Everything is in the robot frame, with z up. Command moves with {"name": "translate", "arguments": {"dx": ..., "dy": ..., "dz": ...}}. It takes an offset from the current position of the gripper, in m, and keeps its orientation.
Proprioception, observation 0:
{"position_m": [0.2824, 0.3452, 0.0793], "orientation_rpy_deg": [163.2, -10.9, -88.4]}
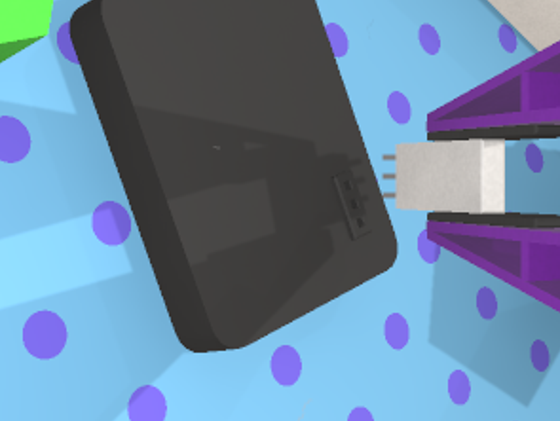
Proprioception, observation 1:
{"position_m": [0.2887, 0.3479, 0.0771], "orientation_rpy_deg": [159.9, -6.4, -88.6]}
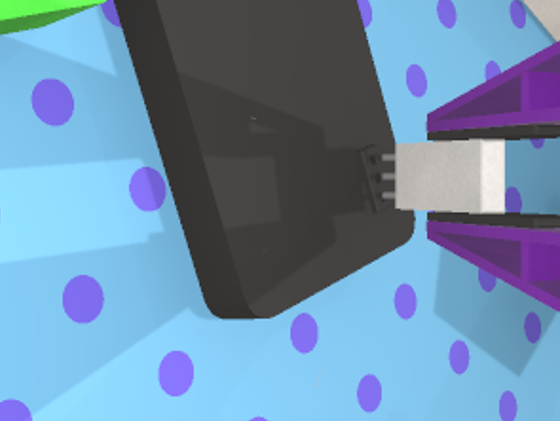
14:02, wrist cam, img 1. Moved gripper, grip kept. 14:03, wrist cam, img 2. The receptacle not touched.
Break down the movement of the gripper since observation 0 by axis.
[0.0063, 0.0027, -0.0022]
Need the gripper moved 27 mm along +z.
{"name": "translate", "arguments": {"dx": 0.0000, "dy": 0.0000, "dz": 0.0270}}
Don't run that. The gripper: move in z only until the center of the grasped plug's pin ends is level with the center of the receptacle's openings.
{"name": "translate", "arguments": {"dx": 0.0000, "dy": 0.0000, "dz": -0.0008}}
